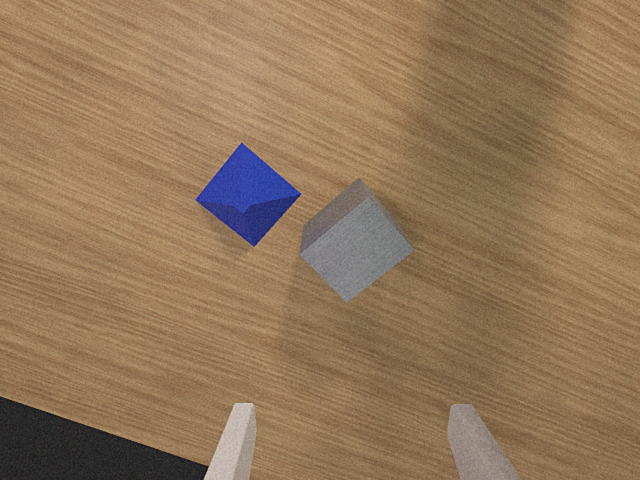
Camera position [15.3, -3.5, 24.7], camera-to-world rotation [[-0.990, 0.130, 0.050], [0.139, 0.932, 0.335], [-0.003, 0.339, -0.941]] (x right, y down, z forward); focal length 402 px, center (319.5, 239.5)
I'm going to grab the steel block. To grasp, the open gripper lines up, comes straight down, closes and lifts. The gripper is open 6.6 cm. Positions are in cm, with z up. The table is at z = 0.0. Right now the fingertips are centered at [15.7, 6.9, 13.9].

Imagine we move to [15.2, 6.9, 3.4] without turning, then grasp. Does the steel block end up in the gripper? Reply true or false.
false

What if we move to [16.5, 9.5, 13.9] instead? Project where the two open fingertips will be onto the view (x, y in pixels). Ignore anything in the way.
[248, 474] and [429, 475]
